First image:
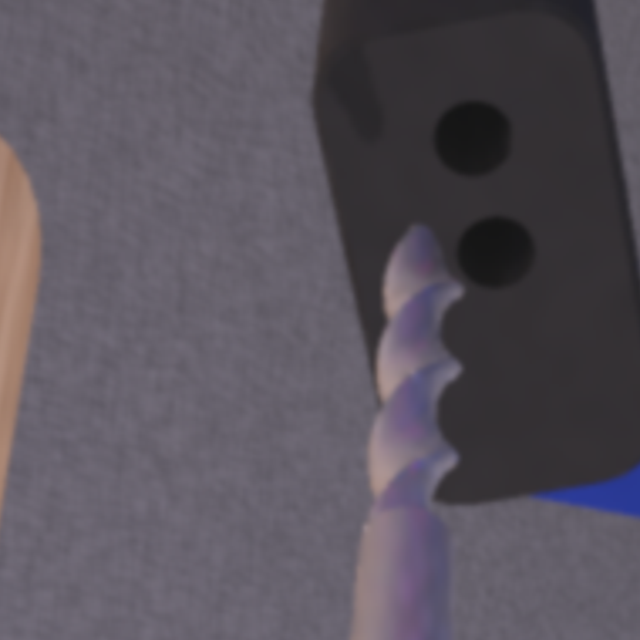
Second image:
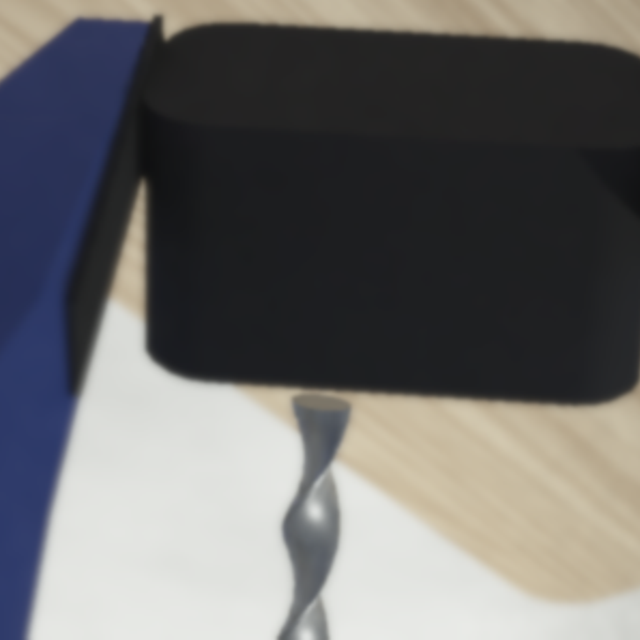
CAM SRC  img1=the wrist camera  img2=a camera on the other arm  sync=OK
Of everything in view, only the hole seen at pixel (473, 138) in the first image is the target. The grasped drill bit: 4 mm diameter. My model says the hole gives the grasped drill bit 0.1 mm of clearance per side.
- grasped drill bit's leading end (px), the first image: [425, 259]
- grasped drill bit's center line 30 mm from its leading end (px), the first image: [409, 515]
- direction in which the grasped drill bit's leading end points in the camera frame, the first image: [0.08, -0.48, 0.87]
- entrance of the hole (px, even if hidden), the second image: [267, 323]
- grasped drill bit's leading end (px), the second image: [321, 401]
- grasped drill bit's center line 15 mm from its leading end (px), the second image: [305, 595]
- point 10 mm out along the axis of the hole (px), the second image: [263, 465]
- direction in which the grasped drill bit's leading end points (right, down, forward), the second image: [0.08, -0.93, -0.35]
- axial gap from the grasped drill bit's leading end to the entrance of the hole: 7.2 mm
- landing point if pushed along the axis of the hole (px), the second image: [325, 300]
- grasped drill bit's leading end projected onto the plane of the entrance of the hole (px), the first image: [426, 206]

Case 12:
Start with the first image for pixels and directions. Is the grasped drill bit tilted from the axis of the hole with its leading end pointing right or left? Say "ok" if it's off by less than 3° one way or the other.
ok

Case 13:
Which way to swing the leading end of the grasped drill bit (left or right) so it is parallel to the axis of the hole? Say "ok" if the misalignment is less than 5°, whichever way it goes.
ok

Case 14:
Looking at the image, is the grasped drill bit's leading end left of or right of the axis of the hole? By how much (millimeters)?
left, 2.5 mm

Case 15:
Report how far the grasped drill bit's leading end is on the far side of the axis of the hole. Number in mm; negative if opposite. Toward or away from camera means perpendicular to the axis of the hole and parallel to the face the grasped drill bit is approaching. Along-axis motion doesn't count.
3.8

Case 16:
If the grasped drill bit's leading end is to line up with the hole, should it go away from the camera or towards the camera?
towards

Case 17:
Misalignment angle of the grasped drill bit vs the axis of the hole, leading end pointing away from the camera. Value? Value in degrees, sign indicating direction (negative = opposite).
2

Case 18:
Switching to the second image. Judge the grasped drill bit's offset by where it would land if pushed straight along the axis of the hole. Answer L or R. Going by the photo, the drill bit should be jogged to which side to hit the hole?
L
